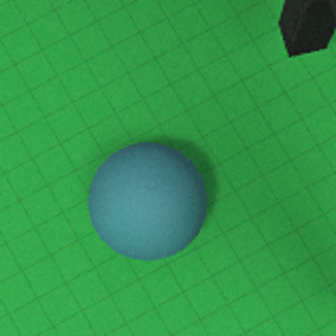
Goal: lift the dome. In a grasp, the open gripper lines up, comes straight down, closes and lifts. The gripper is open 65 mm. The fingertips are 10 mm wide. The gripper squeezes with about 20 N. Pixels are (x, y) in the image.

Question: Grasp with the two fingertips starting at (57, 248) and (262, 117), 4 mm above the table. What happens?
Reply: It's held firmly, and lifts cleanly.
